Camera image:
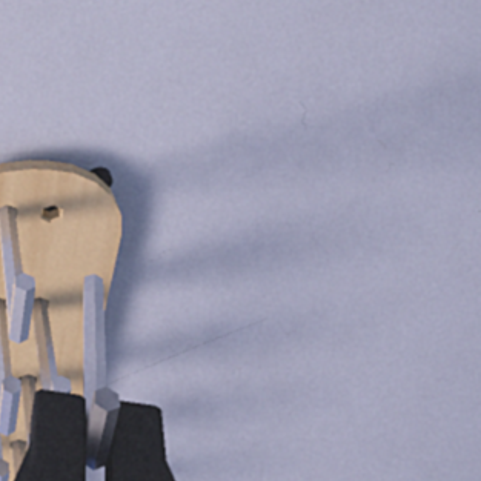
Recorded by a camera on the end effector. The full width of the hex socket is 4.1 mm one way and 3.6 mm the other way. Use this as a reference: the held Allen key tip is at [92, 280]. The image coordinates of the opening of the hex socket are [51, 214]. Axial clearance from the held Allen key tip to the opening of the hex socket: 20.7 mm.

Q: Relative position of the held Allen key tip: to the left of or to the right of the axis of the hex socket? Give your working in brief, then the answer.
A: Leading end at [92, 280], hex socket at [51, 214]
Gap along the axis ≈ 20.7 mm
Pushed straight in, it lands at [74, 199]
Its miss has a component of 25.3 px to the right
Scale that way ≈ 5.03 px/mm
Offset = 25.3 / 5.03 = 5.0 mm
Answer: Right
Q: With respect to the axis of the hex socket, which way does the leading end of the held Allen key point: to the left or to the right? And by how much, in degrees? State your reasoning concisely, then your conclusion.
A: Leading end at [92, 280]
30 mm back along its center line: [95, 436]
If it were straight, that would be at [129, 443]
The difference has a component of 32.0 px to the left
At about 7.06 px/mm, that's 32.0 / 7.06 = 4.5 mm
Its back end leans asin(4.5 / 30) = 9° that way, so its leading end points to the right
Answer: Right, 9°
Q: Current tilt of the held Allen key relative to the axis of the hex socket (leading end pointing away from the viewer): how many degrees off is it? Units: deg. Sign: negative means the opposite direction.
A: 5
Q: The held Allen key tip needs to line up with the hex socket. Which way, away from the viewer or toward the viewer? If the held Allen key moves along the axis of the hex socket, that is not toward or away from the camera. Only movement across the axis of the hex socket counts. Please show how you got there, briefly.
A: Leading end at [92, 280], hex socket at [51, 214]
Gap along the axis ≈ 20.7 mm
Pushed straight in, it lands at [74, 199]
Its miss has a component of 9.7 px toward the viewer
Scale that way ≈ 3.67 px/mm
Offset = 9.7 / 3.67 = 2.6 mm
Answer: Away
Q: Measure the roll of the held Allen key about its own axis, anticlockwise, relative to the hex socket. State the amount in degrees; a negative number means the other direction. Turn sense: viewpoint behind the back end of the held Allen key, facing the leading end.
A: 0
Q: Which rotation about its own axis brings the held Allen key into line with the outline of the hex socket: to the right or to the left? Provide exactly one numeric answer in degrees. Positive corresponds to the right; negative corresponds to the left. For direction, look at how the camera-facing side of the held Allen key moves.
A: 0
